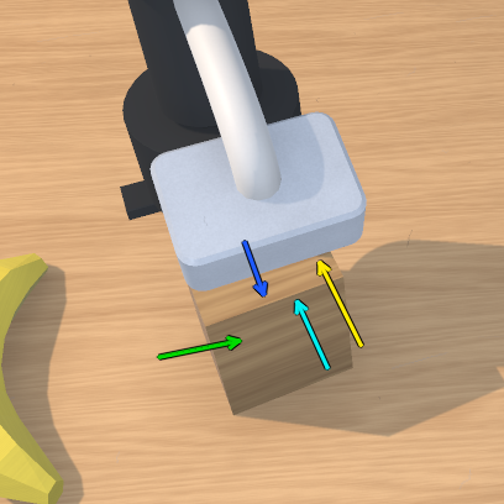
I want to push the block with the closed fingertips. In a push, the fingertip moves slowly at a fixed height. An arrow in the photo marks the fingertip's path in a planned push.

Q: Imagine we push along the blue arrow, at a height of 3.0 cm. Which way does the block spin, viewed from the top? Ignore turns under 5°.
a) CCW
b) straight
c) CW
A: b

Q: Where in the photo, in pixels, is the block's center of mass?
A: (267, 305)

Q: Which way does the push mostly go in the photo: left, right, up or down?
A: down

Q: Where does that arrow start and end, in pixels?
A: From (244, 242) to (263, 294)
